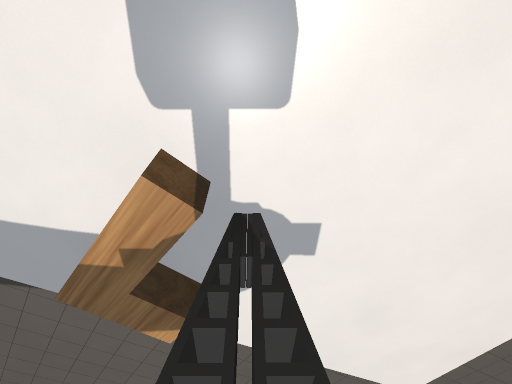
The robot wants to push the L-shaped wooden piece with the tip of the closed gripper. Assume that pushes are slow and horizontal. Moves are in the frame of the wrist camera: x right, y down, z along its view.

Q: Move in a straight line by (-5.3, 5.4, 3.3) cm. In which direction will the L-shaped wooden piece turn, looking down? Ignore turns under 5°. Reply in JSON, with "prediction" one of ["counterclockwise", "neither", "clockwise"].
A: {"prediction": "clockwise"}

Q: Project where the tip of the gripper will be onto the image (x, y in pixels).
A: (160, 309)

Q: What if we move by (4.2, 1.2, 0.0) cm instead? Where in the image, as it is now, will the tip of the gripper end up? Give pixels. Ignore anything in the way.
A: (334, 253)

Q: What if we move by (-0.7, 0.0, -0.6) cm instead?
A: (231, 229)
